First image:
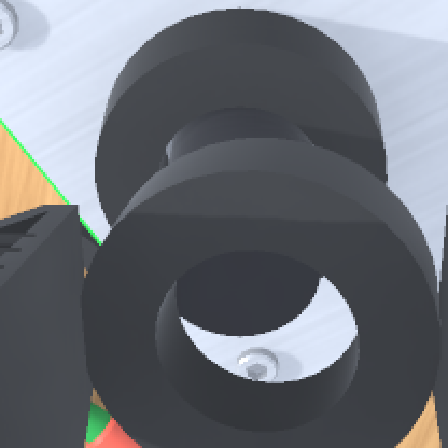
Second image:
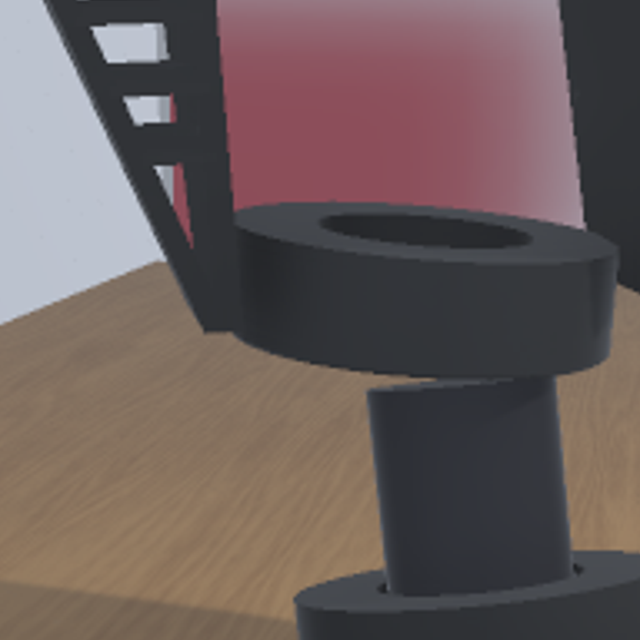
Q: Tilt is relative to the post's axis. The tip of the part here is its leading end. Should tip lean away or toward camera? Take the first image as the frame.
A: toward
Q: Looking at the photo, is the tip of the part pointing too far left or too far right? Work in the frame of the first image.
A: It's pointing too far right.
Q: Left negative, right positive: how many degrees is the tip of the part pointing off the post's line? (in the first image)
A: 7°
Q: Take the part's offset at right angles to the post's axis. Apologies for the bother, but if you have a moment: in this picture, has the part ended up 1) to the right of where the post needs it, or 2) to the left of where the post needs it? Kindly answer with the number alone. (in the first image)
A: 1
